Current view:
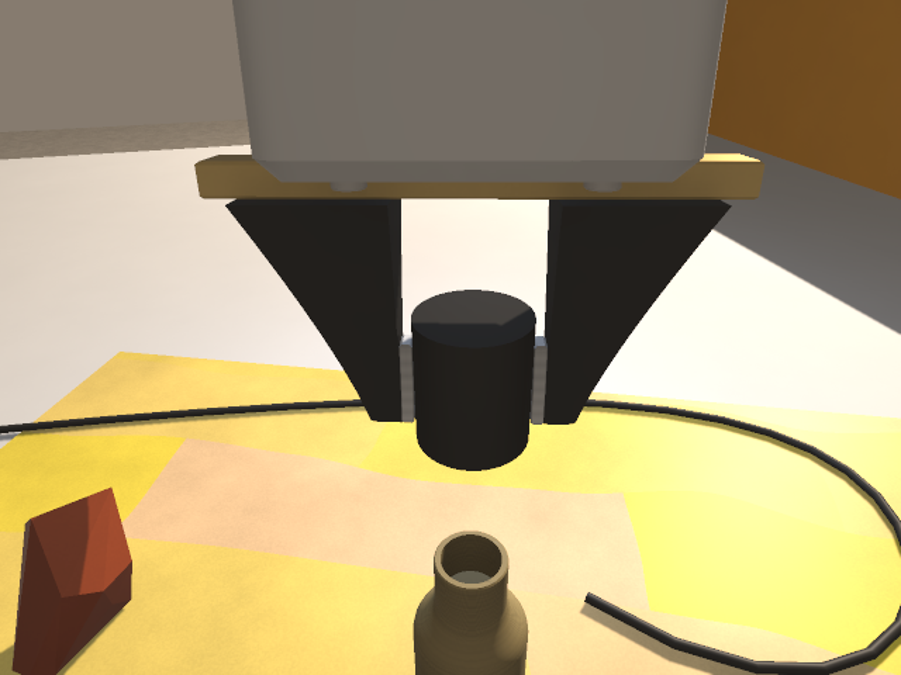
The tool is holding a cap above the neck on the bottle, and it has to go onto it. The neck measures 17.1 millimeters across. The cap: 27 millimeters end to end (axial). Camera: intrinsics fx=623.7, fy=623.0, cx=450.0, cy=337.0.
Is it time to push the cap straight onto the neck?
Yes. It's lined up and straight, so slide it straight on.
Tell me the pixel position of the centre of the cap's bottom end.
[472, 434]
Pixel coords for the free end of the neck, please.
[471, 558]
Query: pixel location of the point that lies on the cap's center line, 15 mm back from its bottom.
[472, 370]
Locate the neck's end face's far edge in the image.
[471, 529]
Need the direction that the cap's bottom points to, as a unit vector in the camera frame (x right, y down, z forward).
[0.01, 0.87, 0.49]
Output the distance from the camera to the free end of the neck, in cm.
15.0 cm
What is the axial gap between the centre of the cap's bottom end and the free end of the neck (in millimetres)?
35 mm
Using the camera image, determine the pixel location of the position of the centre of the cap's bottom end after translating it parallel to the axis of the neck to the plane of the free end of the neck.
[471, 557]
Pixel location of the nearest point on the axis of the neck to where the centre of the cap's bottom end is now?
[472, 435]
